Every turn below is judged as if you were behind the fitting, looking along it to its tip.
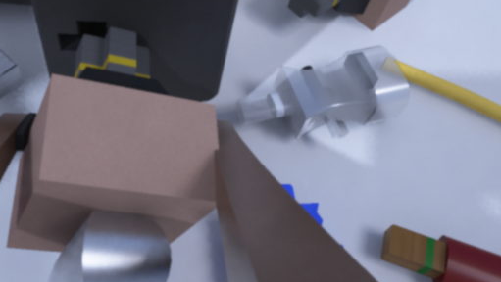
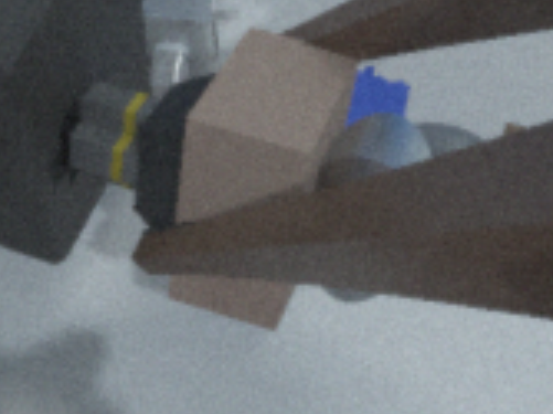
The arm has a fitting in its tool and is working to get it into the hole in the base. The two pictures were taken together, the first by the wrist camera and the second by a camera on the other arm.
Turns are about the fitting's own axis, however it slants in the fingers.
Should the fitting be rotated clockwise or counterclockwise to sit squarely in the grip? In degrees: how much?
19° counterclockwise

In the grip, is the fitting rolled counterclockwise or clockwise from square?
Clockwise
